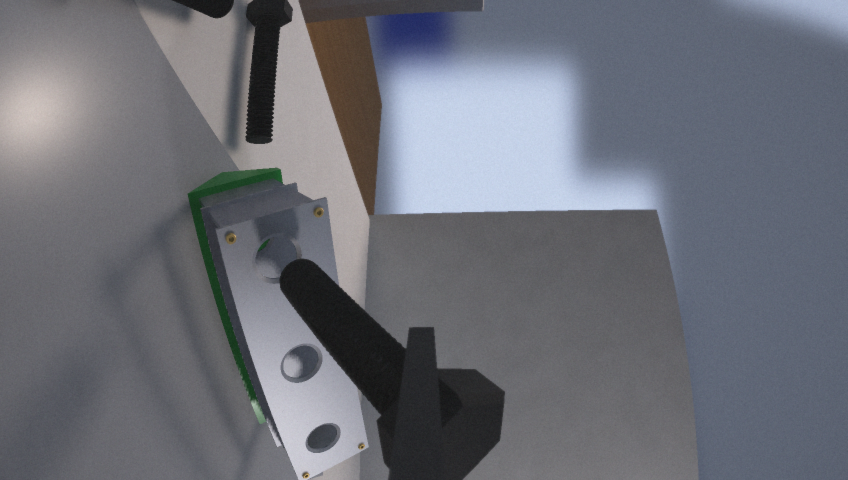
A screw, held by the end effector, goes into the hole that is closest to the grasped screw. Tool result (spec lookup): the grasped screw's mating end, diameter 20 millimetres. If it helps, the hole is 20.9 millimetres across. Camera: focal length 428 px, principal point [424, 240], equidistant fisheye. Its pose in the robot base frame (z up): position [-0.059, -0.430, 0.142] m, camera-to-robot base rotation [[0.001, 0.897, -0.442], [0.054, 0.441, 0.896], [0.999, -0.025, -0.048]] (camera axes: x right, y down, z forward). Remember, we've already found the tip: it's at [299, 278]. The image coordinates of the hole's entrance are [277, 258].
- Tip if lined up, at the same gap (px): [289, 270]
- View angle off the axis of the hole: 29 deg
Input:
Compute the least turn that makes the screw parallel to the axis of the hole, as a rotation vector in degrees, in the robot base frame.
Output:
[-2, -3, 0]
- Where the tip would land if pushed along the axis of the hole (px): [287, 266]
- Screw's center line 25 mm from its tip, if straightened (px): [324, 301]
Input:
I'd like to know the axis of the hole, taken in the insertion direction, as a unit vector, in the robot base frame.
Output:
[-0.59, 0.48, -0.65]
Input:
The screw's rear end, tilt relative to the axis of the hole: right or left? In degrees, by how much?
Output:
3 deg left
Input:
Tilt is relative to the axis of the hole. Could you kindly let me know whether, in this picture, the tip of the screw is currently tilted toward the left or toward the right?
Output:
The tip is tilted toward the right.
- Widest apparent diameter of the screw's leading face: 40 px
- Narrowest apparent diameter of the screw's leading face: 35 px
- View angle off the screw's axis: 31 deg
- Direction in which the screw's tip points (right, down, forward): [-0.58, -0.31, 0.76]
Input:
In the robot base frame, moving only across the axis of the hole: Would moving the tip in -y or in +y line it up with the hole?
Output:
-y
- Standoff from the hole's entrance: 15 mm
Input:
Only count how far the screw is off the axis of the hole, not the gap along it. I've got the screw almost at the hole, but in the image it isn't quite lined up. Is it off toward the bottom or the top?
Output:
bottom
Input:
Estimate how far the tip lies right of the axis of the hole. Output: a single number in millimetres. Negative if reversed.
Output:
4
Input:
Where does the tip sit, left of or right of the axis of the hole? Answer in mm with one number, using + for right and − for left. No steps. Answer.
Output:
4
